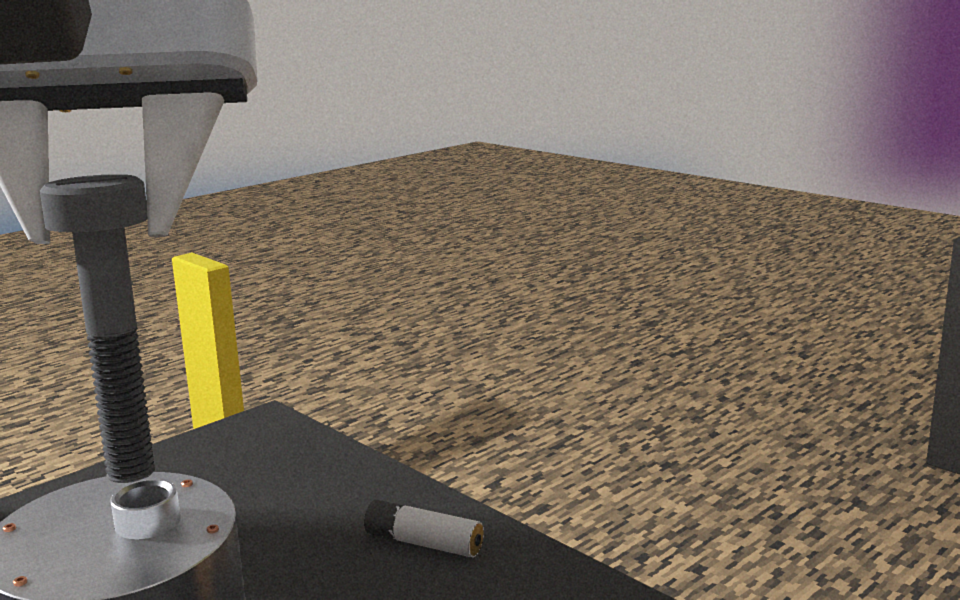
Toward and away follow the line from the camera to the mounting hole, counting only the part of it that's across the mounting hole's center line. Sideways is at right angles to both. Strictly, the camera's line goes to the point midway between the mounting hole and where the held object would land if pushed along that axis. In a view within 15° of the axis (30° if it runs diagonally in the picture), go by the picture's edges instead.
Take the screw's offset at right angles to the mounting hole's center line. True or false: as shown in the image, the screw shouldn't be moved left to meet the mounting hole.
True

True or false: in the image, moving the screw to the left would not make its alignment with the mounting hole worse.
False

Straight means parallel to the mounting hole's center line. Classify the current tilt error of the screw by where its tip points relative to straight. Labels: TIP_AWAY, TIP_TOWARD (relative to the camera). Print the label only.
TIP_TOWARD

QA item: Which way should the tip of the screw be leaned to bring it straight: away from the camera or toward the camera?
The tip should be leaned 3° away from the camera.

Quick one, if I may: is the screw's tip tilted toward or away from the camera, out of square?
Toward
